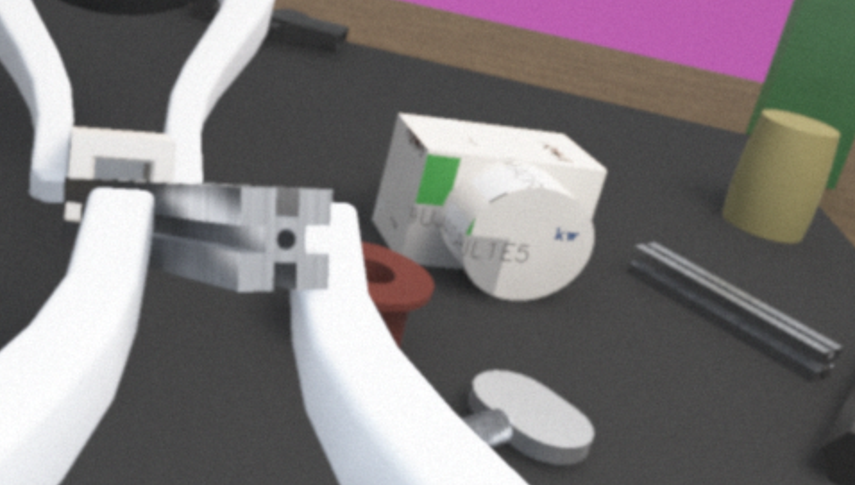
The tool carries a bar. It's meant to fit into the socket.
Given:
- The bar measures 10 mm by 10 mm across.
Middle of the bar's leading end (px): (94, 210)
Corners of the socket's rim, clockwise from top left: (94, 159), (151, 163), (147, 219), (90, 215)
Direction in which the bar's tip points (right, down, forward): [-0.44, 0.03, 0.90]
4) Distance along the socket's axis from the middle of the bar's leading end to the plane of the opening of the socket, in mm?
Can't tell exactly from nearly end-on: probably 18 to 38 mm. A look from the side would help.
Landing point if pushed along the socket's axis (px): (91, 188)
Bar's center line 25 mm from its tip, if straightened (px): (98, 236)
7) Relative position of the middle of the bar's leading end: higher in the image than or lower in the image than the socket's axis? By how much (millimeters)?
0.4 mm higher
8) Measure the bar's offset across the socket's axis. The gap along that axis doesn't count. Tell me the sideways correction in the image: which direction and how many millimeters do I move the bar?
Right, 5.4 mm
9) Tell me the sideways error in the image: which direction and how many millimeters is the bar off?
Left, 5.4 mm
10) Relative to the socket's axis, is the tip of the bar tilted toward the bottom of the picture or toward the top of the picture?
Down
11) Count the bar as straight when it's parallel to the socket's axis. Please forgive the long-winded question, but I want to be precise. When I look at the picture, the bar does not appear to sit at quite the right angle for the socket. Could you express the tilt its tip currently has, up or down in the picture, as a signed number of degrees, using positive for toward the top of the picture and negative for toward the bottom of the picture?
-4.4°
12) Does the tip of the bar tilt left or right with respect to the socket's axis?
Left
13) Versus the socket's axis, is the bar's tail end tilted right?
Yes
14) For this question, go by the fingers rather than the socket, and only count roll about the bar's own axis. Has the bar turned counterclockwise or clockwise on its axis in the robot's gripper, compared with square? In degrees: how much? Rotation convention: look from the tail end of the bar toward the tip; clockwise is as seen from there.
1.9 degrees counterclockwise
